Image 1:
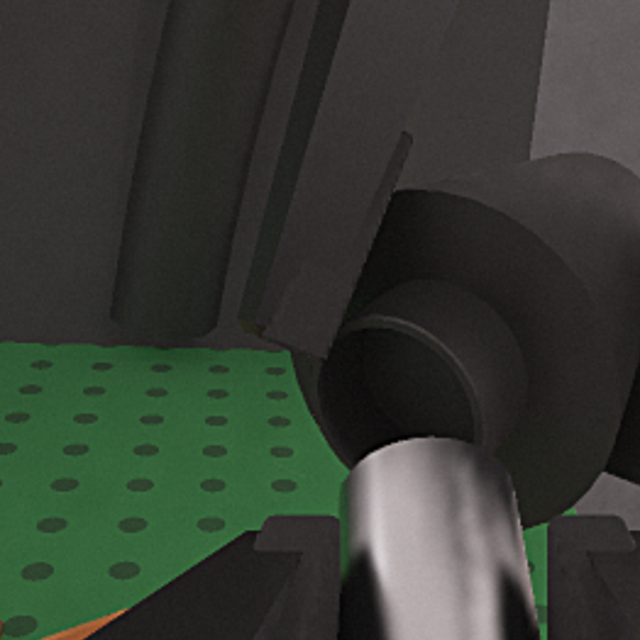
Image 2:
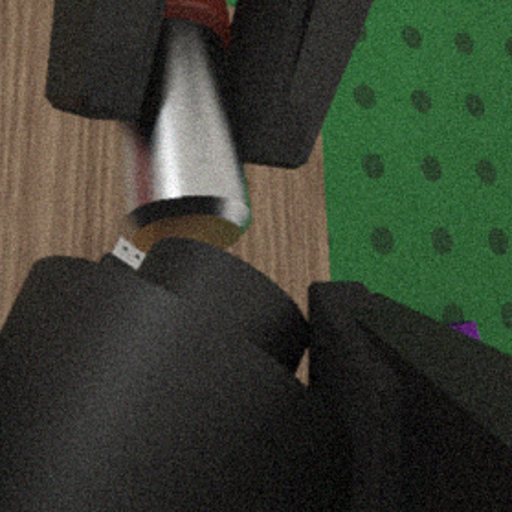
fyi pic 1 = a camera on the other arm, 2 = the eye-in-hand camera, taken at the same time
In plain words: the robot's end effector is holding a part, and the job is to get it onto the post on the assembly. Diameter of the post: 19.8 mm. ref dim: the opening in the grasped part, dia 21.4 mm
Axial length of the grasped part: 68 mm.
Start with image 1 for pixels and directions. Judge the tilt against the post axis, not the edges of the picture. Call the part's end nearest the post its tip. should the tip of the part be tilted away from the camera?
yes

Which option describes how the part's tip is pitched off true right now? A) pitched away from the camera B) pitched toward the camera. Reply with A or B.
B

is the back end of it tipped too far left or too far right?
right

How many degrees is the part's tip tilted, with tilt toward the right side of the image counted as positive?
-31°

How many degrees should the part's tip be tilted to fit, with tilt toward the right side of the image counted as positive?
31°

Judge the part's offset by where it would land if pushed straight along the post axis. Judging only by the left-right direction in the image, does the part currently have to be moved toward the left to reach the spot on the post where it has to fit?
No

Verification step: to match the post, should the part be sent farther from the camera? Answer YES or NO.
YES

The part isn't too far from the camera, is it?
No, it isn't.
